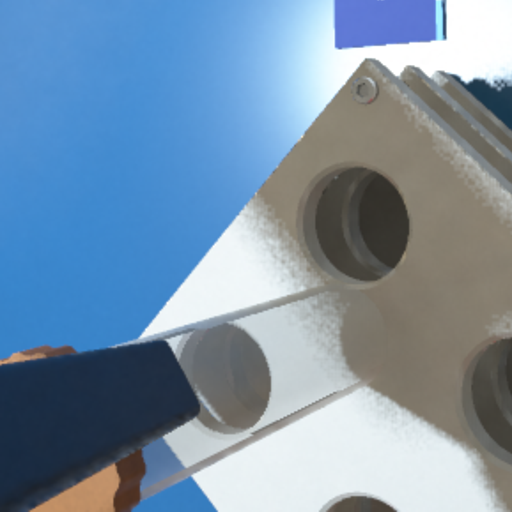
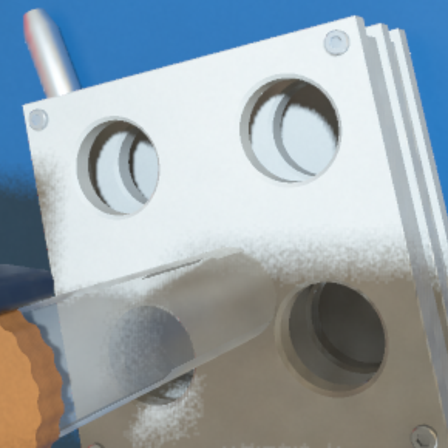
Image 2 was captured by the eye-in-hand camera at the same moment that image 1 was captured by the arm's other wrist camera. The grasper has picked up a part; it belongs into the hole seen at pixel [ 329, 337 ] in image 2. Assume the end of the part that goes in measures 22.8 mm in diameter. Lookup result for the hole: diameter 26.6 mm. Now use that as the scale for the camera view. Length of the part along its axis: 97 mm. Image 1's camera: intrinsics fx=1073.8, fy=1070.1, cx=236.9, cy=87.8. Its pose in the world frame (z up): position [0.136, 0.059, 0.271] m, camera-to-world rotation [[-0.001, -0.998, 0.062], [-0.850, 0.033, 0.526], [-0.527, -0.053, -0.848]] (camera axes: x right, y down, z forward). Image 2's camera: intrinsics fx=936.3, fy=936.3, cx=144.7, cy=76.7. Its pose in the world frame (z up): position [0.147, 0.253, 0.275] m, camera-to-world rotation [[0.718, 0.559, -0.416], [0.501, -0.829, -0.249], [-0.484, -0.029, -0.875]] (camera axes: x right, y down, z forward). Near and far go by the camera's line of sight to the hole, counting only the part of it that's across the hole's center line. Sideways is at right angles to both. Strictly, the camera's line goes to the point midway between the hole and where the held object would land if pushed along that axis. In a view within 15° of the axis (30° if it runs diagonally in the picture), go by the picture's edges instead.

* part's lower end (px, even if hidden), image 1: (340, 336)
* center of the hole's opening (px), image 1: (352, 225)
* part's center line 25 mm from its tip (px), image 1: (285, 358)
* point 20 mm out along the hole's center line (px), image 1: (310, 230)
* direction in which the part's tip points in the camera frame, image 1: [0.51, 0.03, 0.86]
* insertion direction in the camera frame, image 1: [0.53, 0.05, 0.85]
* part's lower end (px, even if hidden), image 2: (234, 293)
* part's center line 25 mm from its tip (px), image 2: (185, 312)
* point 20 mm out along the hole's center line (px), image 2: (302, 356)
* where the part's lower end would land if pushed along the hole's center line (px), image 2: (252, 285)
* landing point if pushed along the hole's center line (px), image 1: (364, 328)

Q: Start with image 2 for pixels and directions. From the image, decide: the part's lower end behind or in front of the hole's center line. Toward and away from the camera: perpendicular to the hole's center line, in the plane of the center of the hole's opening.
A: behind

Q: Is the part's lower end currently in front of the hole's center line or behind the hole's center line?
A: behind

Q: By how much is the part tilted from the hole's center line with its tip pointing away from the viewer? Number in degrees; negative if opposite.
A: -2

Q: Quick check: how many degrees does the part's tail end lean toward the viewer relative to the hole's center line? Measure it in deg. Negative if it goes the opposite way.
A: -2

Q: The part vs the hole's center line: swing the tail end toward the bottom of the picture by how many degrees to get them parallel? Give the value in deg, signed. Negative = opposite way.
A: 1

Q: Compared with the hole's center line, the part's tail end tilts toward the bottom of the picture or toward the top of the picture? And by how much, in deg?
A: 1° up
